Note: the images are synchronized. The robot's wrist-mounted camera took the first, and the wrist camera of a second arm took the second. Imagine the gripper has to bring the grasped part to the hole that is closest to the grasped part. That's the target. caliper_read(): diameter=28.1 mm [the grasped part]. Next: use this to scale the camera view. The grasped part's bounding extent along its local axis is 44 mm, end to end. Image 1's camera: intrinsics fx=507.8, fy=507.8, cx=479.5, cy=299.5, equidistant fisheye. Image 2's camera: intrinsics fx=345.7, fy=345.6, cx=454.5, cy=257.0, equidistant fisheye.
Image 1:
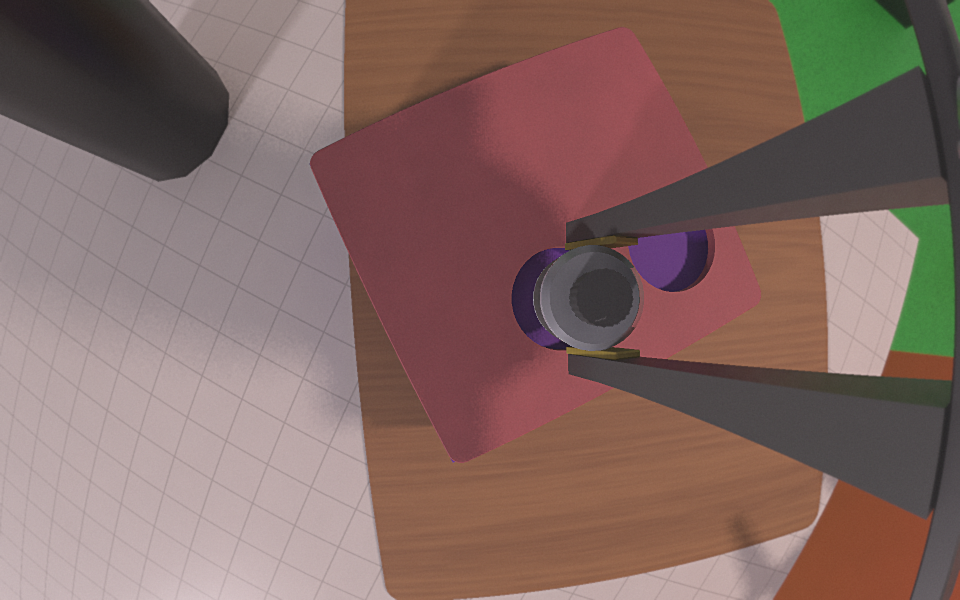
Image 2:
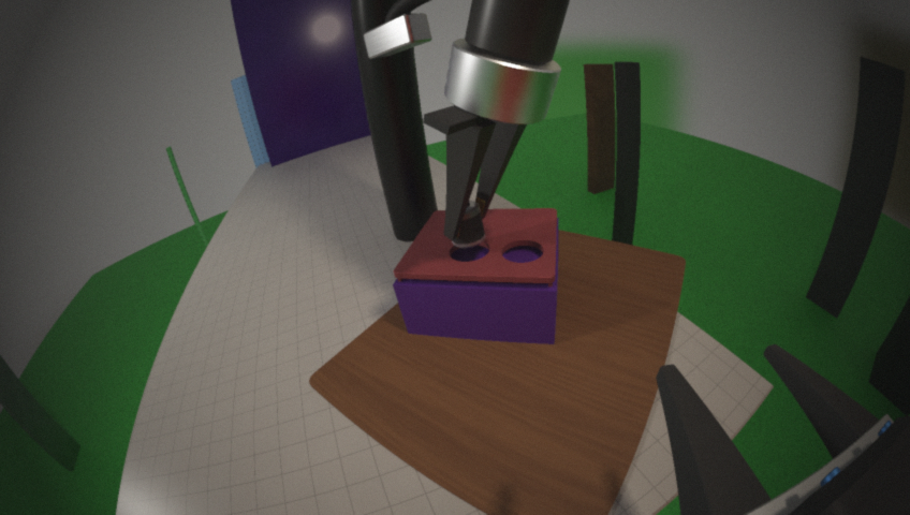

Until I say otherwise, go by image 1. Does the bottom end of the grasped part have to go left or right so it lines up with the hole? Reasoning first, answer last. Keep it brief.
Leading end at (575, 298), hole at (563, 298)
Gap along the axis ≈ 9.6 mm
Pushed straight in, it lands at (568, 298)
Its miss has a component of 5.5 px right
Scale that way ≈ 2.85 px/mm
Offset = 5.5 / 2.85 = 1.9 mm
Answer: left
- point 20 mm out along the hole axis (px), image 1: (578, 298)
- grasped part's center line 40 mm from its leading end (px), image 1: (601, 297)
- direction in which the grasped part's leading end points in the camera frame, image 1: [0.03, 0.00, 1.00]
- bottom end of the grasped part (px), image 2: (469, 241)
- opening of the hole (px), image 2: (469, 250)
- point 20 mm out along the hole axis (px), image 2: (466, 229)
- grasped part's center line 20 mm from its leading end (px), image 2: (464, 219)
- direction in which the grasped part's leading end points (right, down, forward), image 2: [0.22, 0.86, 0.47]
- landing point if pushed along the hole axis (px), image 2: (470, 250)
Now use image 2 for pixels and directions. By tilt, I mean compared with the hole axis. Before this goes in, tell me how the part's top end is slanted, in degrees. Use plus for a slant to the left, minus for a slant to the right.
+4°
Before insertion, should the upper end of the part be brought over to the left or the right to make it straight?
right
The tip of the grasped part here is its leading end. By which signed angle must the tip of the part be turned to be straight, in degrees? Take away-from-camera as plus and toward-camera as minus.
+3°
